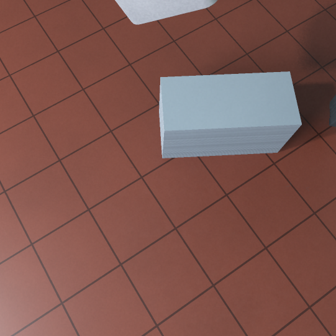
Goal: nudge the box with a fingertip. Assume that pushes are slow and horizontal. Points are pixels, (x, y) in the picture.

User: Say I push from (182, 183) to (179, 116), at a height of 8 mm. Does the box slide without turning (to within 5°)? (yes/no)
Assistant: no

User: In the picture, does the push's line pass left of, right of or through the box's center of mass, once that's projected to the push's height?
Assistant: Left of it

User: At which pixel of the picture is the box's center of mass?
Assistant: (222, 117)

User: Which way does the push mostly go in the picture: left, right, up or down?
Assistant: up
